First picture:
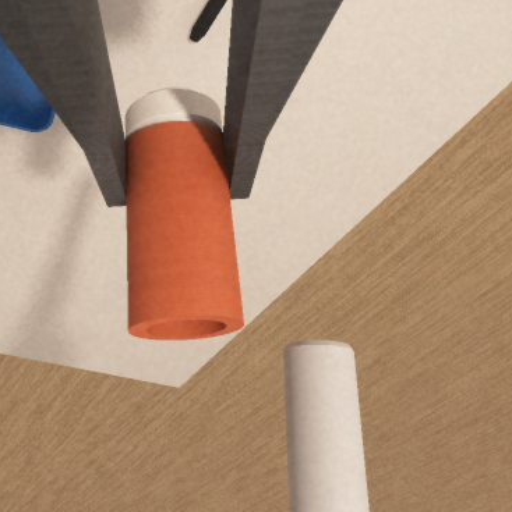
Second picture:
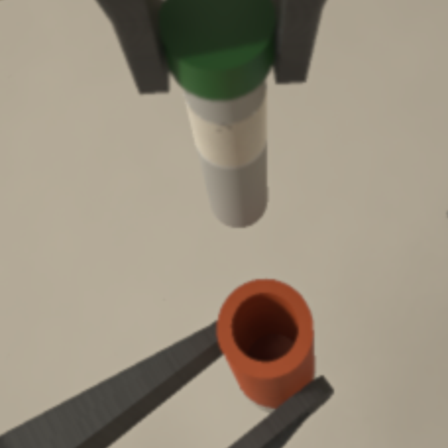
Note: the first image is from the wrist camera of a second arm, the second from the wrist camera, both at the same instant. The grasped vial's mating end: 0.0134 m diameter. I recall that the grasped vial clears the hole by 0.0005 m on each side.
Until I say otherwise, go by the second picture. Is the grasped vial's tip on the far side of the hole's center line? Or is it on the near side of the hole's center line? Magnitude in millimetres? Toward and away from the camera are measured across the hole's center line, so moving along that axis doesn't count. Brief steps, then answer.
The second picture: leading end at (238, 200), hole at (264, 326)
The first picture: leading end at (317, 346), hole at (186, 328)
Let g be the gap along the axis, d the offset away from the second picture's camera, and s the offset to the right in the second picture
s ≈ 0.9 mm
In the second picture it looks 28.0 mm out along the axis: 0.25 g + 0.97 d - 0.01 s = 28.0
In the first picture it looks 4.8 mm out along the axis: 0.98 g + 0.08 d + 0.18 s = 4.8
Solving: g = 2.4 mm, d = 28.2 mm
Final answer: 28.2 mm to the far side
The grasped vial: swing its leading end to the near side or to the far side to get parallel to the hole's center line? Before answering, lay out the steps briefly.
Leading end at (238, 200)
50 mm back along its center line: (228, 113)
If it were straight, that would be at (213, 89)
The difference has a component of 25.7 px to the near side
At about 4.9 px/mm, that's 25.7 / 4.9 = 5.2 mm
Its rear end leans asin(5.2 / 50) = 6° that way, so its leading end points to the far side
Final answer: near side
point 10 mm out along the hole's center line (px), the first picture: (189, 388)
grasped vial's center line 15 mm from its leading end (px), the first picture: (323, 430)
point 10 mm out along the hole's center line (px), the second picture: (261, 314)
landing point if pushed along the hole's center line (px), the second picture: (239, 205)
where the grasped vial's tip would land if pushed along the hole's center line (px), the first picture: (315, 333)
